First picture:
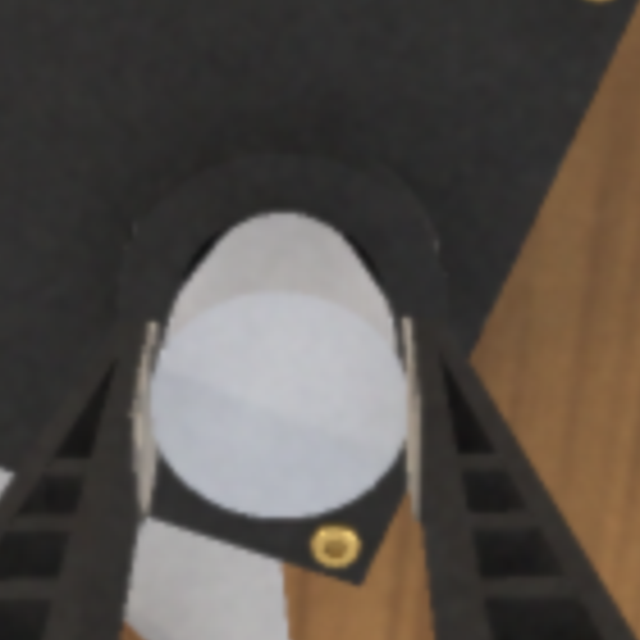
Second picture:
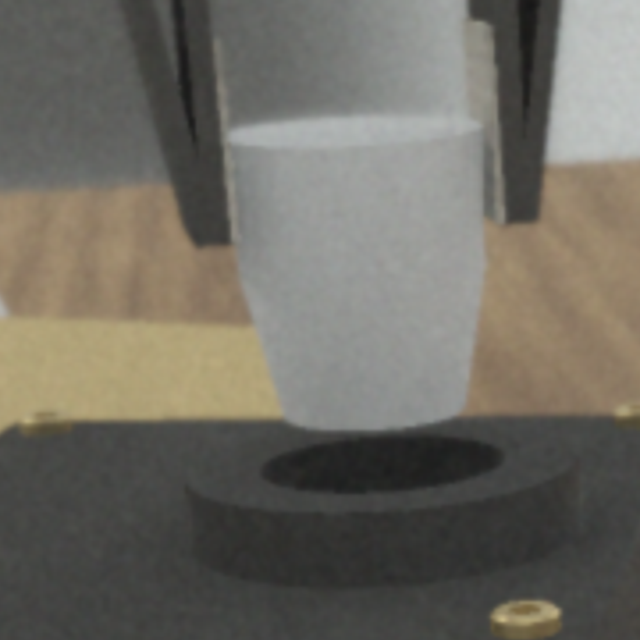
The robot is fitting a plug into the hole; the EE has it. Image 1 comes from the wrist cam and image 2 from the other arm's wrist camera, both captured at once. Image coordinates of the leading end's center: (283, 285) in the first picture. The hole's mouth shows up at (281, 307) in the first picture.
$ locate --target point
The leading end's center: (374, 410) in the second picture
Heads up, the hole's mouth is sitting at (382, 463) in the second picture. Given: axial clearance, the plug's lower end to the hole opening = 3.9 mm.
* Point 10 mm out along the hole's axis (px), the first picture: (280, 351)
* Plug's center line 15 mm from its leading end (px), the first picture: (280, 353)
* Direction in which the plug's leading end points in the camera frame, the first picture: [0.05, -0.36, 0.93]
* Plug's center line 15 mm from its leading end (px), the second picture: (361, 246)
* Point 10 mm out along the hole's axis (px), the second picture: (373, 354)
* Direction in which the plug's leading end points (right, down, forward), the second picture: [0.03, 0.94, 0.35]
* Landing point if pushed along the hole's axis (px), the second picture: (378, 452)
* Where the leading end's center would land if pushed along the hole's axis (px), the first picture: (283, 269)
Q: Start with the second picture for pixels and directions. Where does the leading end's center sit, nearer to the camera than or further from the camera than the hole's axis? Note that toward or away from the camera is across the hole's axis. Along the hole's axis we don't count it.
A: Further
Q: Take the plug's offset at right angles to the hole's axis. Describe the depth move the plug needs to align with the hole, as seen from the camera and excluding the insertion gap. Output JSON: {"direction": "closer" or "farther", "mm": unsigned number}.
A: {"direction": "closer", "mm": 4.5}
